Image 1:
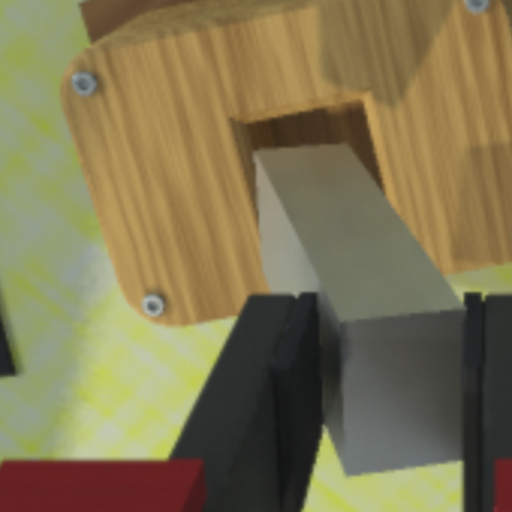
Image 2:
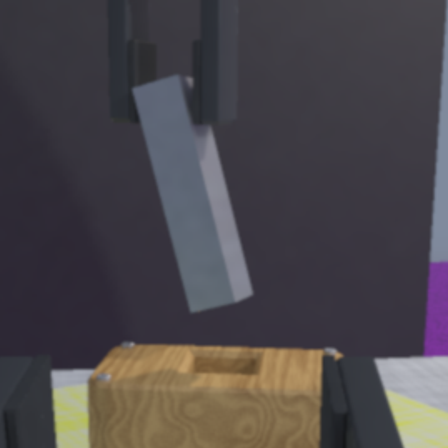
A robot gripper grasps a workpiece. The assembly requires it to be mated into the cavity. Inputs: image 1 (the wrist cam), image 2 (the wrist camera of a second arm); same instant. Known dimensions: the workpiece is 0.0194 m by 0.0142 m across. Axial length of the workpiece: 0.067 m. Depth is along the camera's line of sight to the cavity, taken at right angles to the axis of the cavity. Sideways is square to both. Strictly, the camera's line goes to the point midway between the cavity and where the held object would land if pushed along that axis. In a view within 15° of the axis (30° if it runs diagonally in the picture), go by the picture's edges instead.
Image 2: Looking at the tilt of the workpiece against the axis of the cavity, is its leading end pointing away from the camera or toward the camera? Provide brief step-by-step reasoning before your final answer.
If it were straight, the workpiece would be seen about 79° from end-on
It's seen about 87° from end-on
Its tail end leans 87 - 79 = 8° away from the camera, so its leading end points toward the camera
=> Toward
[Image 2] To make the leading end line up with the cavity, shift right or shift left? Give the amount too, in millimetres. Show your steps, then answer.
Leading end at (222, 303), cavity at (222, 361)
Gap along the axis ≈ 18.8 mm
Pushed straight in, it lands at (222, 363)
Its miss has a component of 0.0 px left
Scale that way ≈ 3.24 px/mm
Offset = 0.0 / 3.24 = 0.0 mm
=> 0.0 mm
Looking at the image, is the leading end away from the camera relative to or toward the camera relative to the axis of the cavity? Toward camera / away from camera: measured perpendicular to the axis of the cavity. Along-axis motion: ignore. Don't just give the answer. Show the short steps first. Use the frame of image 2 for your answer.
Image 2: leading end at (222, 303), cavity at (222, 361)
Image 1: leading end at (304, 206), cavity at (321, 186)
Let g be the gap along the axis, d the offset away from image 2's camera, and s the offset to the right in image 2
s ≈ 0.0 mm
In image 2 it looks 17.7 mm out along the axis: 0.97 g + 0.25 d = 17.7
In image 1 it looks 4.0 mm out along the axis: 0.28 g + 0.73 d + 0.62 s = 4.0
Solving: g = 18.7 mm, d = -1.7 mm
=> Toward
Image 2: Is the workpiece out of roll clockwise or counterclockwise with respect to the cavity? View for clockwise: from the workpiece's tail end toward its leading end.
Clockwise
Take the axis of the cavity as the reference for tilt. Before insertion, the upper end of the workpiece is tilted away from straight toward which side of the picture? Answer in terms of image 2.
Left
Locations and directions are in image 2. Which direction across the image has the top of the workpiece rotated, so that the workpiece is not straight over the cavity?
Left
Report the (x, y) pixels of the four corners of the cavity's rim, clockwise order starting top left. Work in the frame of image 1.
(243, 125), (361, 101), (396, 245), (282, 267)
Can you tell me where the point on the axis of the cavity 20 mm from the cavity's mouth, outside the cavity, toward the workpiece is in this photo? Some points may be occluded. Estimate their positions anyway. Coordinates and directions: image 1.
(307, 220)
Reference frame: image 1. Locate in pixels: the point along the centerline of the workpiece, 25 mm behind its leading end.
(334, 263)
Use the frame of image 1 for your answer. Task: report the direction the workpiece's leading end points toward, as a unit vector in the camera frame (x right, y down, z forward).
[-0.29, -0.40, 0.87]
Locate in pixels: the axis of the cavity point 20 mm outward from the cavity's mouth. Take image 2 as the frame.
(222, 298)
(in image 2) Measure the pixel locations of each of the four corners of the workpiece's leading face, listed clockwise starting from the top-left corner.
(190, 312), (210, 304), (252, 294), (235, 302)
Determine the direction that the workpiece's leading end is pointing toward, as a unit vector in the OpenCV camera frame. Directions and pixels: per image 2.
[0.24, 0.96, 0.14]
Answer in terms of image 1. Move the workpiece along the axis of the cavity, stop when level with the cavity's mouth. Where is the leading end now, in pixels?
(317, 176)
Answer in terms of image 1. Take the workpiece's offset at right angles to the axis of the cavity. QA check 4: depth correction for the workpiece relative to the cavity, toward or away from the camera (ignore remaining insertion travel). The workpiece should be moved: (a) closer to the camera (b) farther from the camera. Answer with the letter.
b
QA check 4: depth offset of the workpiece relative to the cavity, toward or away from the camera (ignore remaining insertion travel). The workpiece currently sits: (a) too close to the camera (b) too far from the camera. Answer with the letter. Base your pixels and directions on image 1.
a
